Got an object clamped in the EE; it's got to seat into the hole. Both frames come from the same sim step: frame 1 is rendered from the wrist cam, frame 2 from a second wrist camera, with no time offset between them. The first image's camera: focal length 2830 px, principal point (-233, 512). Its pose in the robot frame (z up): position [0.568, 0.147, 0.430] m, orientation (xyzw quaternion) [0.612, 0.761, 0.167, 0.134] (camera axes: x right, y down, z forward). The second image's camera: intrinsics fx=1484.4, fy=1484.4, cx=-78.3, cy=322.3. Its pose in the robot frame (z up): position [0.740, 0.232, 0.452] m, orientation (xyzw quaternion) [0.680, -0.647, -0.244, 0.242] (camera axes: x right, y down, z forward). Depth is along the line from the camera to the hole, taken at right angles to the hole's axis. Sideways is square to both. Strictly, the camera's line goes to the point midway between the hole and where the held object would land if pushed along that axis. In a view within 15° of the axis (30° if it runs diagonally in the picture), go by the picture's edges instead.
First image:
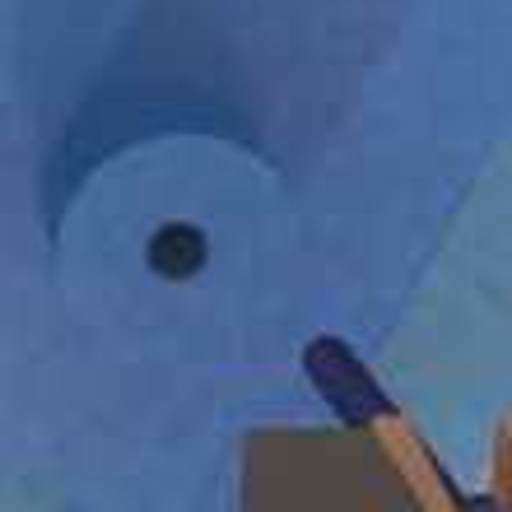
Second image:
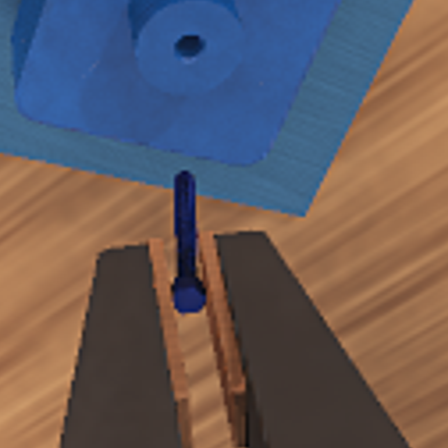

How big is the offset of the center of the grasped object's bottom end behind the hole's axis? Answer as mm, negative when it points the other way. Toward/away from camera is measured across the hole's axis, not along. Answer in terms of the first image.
-1.5
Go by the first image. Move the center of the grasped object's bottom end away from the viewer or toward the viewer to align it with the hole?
away
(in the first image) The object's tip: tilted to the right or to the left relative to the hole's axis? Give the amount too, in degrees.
5 deg left
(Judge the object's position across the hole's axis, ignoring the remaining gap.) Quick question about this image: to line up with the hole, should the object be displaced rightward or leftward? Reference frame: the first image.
It should be displaced leftward.
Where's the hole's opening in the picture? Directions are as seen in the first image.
(179, 253)
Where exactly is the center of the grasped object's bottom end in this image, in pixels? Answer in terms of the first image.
(325, 357)
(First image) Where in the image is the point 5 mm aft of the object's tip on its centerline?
(349, 389)
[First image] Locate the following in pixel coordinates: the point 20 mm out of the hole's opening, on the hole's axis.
(222, 362)
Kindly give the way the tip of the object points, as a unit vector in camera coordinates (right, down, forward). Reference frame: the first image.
[-0.10, -0.41, 0.90]
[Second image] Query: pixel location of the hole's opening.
(189, 48)
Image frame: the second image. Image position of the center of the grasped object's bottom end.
(184, 178)
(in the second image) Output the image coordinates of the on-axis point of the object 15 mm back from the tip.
(186, 243)
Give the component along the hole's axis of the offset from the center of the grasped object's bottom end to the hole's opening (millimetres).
28.9
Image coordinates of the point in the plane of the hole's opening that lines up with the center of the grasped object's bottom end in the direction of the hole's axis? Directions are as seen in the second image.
(162, 73)
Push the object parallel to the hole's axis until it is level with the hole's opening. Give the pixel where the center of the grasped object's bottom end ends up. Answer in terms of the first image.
(248, 199)
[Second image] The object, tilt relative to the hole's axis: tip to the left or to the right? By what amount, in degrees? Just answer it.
6 deg right
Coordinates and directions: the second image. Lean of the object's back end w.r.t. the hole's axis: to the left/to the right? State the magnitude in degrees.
6 deg left
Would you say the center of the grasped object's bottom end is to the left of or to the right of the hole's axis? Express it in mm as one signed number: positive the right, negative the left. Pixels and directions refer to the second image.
-4.9
